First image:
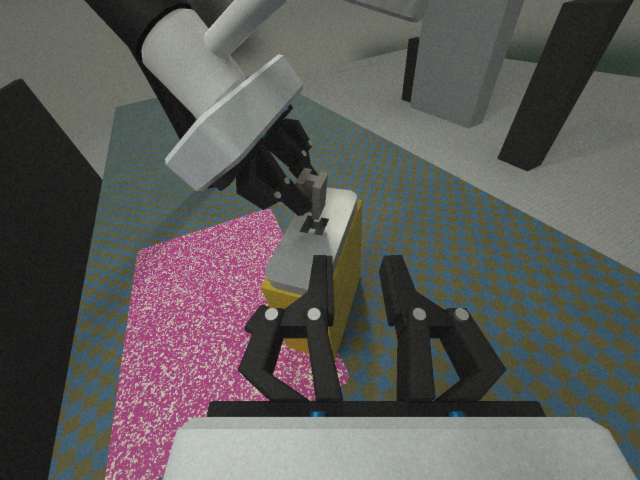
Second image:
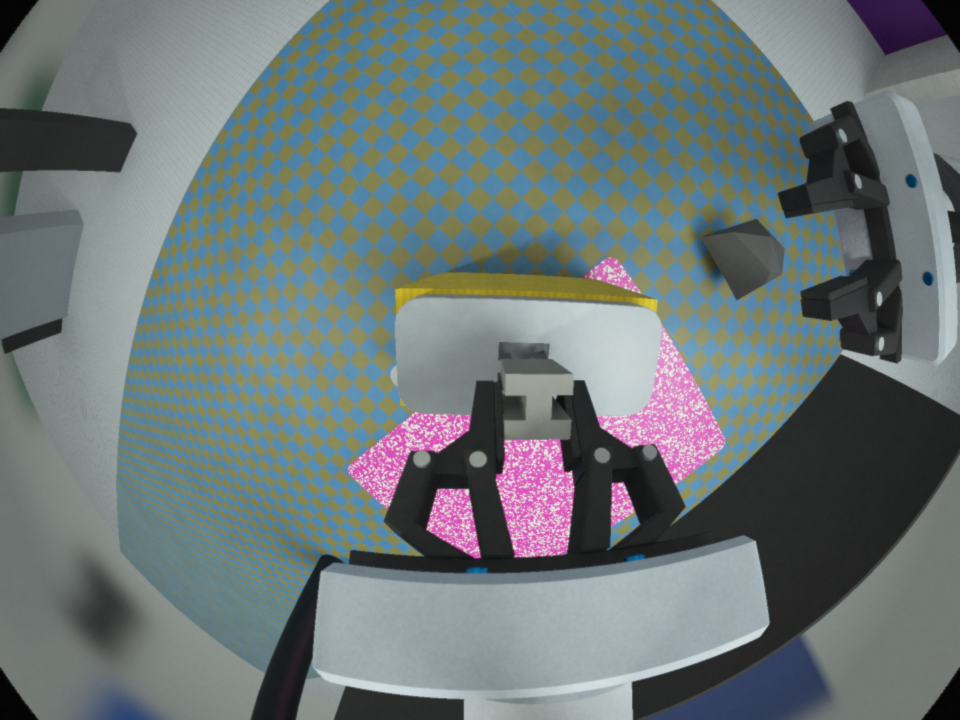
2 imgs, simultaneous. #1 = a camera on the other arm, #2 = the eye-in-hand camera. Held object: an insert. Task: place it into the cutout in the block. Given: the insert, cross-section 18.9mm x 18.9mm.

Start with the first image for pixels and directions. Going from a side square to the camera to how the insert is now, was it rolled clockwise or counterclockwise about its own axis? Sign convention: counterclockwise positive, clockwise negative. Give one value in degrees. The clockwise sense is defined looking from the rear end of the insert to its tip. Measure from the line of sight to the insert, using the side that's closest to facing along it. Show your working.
Across its tip, its midline runs from (300, 206) to (321, 212)
Square to the camera, that would run from (299, 209) to (322, 209)
So it's rolled about 18° clockwise
Answer: -18

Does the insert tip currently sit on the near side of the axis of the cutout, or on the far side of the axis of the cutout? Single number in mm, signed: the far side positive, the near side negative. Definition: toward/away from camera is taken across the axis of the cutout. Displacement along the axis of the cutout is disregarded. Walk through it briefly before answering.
The first image: tip at (311, 209), cutout at (314, 225)
The second image: tip at (526, 384), cutout at (523, 367)
Let g be the gap along the axis, d the offset away from the first image's camera, and s the offset to the right in the first image
s ≈ -0.4 mm
In the first image it looks 13.2 mm out along the axis: 0.71 g + 0.71 d = 13.2
In the second image it looks -1.0 mm across the axis (right is positive): -0.99 d - 0.1 s = -1.0
Solving: g = 17.5 mm, d = 1.1 mm
Answer: 1.1

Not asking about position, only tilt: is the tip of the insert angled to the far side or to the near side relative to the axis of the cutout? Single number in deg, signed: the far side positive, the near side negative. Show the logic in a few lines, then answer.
Tip at (311, 209)
30 mm back along its center line: (312, 180)
If it were straight, that would be at (305, 179)
The difference has a component of 1.5 px to the near side
At about 0.8 px/mm, that's 1.5 / 0.8 = 1.9 mm
Its rear end leans asin(1.9 / 30) = 4° that way, so its tip points to the far side
Answer: 4

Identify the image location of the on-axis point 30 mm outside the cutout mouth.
(309, 198)

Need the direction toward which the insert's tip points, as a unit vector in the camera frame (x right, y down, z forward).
[-0.05, 0.63, 0.78]

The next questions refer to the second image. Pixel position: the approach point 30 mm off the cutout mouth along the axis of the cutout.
(533, 395)

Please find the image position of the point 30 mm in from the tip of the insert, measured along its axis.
(537, 405)

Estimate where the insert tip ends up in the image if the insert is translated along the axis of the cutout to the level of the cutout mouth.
(521, 369)

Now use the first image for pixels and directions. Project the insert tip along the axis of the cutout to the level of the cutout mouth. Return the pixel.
(313, 224)

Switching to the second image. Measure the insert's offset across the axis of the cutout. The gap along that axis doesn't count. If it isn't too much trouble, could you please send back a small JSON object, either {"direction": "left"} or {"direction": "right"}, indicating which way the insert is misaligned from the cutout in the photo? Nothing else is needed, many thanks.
{"direction": "left"}
